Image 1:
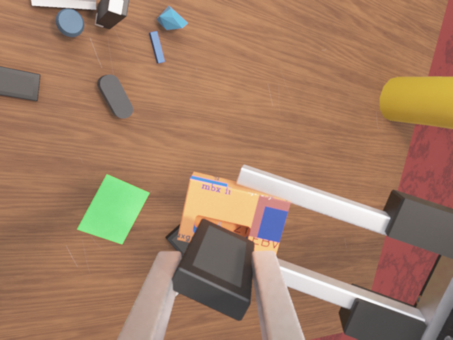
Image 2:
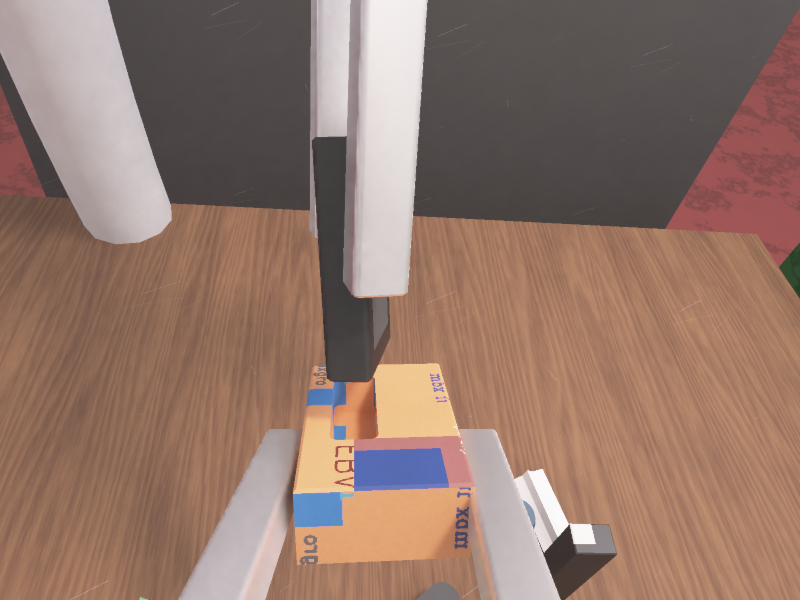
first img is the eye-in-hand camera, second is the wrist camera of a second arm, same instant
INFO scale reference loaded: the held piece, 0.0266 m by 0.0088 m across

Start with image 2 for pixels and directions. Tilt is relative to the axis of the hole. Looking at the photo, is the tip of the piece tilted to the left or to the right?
To the right.
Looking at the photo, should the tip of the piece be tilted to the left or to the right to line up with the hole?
To the left.
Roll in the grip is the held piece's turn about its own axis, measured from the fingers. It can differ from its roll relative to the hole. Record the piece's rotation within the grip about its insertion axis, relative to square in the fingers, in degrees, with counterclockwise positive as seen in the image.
-24°
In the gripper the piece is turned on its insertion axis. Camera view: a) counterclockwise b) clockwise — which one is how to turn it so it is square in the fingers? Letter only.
a
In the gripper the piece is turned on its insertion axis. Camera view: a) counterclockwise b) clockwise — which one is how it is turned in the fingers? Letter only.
b
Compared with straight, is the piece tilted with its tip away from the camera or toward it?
It's tilted with its tip toward the camera.
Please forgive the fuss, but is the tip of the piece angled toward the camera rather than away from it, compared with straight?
Yes
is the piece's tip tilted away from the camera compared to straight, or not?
no
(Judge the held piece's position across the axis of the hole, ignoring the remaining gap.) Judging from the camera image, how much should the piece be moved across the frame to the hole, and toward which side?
2 mm toward the left
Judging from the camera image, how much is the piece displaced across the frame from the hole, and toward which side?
2 mm toward the right
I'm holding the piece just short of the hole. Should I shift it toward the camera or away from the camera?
I should shift it away from the camera.
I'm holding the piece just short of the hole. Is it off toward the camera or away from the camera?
It's off toward the camera.
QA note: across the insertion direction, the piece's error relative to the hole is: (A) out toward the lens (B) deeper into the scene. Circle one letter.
A
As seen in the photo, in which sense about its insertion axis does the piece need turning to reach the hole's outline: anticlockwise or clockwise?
anticlockwise
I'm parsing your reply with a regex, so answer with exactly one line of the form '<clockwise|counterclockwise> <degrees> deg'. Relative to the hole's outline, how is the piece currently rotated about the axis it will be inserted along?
clockwise 11 deg
